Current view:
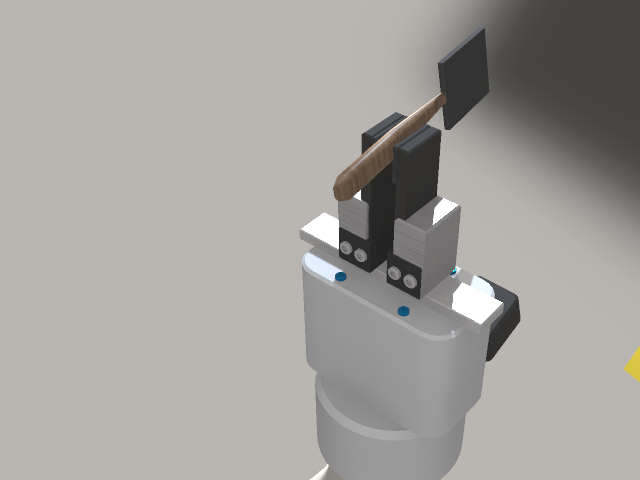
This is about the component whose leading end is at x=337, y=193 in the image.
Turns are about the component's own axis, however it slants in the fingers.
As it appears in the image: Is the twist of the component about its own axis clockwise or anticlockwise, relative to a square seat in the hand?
Anticlockwise
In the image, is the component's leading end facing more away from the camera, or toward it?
Toward
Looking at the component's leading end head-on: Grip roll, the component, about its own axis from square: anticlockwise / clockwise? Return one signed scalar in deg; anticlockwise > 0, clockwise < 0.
10.5
